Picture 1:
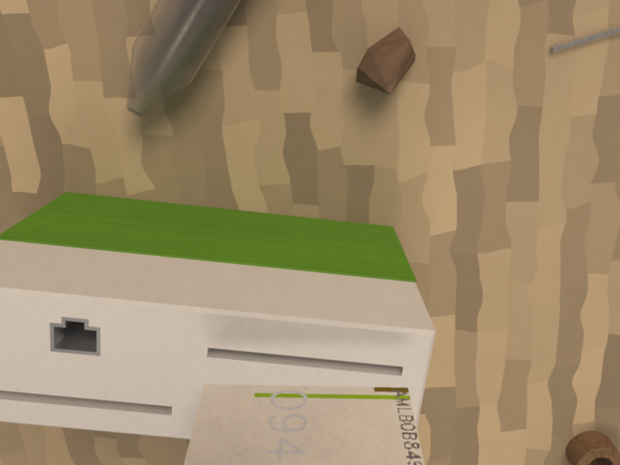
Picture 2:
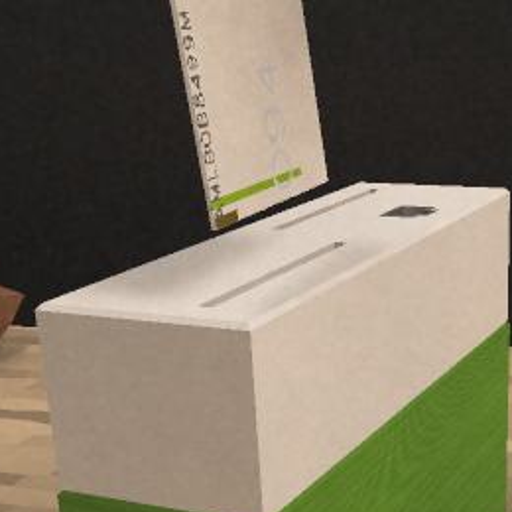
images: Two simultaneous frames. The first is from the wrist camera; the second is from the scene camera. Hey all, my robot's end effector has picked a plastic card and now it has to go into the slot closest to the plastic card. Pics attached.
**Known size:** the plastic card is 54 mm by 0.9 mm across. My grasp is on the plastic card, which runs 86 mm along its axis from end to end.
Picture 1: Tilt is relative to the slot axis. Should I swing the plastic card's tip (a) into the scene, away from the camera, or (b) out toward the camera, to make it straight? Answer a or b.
a

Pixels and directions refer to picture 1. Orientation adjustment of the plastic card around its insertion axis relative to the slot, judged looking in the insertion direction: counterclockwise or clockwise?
clockwise
